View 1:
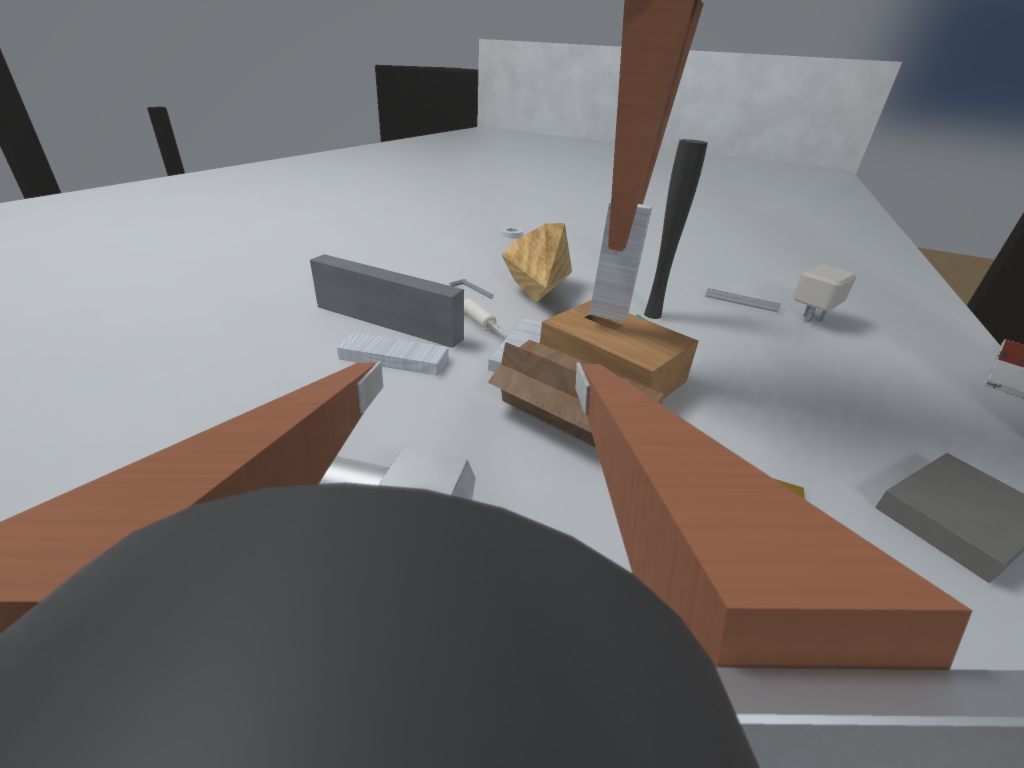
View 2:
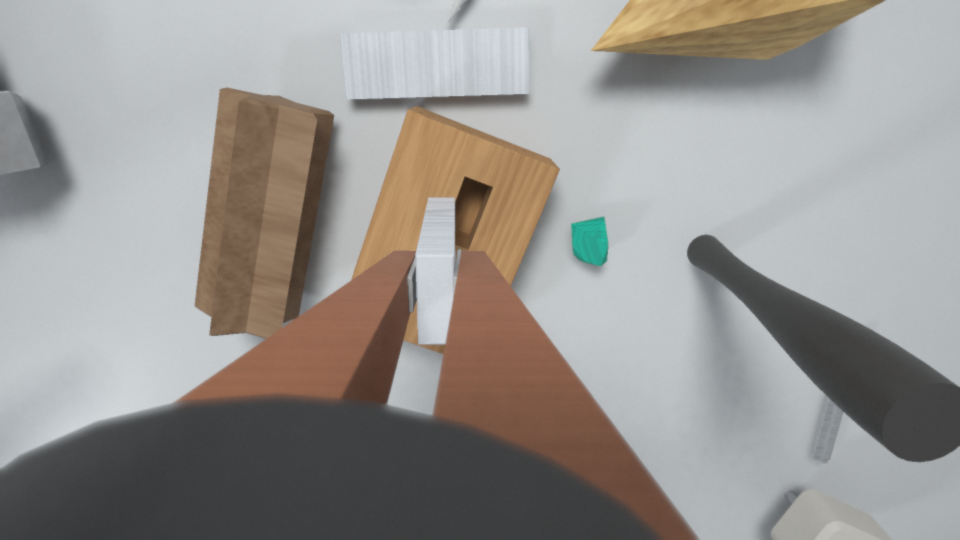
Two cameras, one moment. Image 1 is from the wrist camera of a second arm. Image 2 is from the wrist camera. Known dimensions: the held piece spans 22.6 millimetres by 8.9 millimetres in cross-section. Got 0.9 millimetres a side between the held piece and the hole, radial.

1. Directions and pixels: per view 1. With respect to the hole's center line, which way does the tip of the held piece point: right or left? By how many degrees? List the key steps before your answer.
Tip at (608, 316)
30 mm back along its center line: (617, 270)
If it were straight, that would be at (616, 270)
The difference has a component of 0.9 px right
At about 1.71 px/mm, that's 0.9 / 1.71 = 0.5 mm
Its rear end leans asin(0.5 / 30) = 1° that way, so its tip points left
Answer: Left, 1°

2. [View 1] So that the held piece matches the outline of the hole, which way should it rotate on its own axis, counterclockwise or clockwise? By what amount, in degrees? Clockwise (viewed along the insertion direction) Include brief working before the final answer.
Across its tip, its midline runs from (591, 312) to (626, 320)
Matched to the hole, that would run from (593, 310) to (623, 322)
So it's rolled about 21° counterclockwise
Answer: Clockwise, 21°

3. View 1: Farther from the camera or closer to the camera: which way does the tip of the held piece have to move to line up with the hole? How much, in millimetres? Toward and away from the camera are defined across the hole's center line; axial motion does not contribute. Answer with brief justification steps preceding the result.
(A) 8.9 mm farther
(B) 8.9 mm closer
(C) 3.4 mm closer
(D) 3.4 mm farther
View 1: tip at (608, 316), hole at (603, 321)
View 2: tip at (442, 229), hole at (466, 213)
Let g be the gap along the axis, d the offset away from view 1's camera, and s the offset to the right in view 1
s ≈ 2.6 mm
In view 1 it looks 3.4 mm out along the axis: 0.91 g + 0.42 d = 3.4
In view 2 it looks -7.8 mm across the axis (right is positive): 0.96 d + 0.28 s = -7.8
Solving: g = 7.8 mm, d = -8.9 mm
Answer: A

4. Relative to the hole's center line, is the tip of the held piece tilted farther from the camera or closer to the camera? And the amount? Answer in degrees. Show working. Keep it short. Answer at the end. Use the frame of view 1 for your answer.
If it were straight, the held piece would be seen about 66° from end-on
It's seen about 68° from end-on
Its rear end leans 68 - 66 = 2° farther from the camera, so its tip points closer to the camera
Answer: Closer, 2°
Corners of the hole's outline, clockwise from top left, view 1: (583, 317), (593, 312), (623, 325), (614, 330)
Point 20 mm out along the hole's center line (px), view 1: (608, 292)
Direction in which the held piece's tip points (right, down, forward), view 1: [-0.08, 0.85, 0.52]
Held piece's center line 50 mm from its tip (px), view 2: (437, 276)
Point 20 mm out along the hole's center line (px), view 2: (465, 226)
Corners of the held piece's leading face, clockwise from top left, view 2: (428, 197), (454, 197), (455, 261), (430, 261)
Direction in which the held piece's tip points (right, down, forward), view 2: [-0.04, -0.32, 0.95]
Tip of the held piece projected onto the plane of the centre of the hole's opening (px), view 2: (443, 224)
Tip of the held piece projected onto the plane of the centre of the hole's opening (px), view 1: (606, 327)
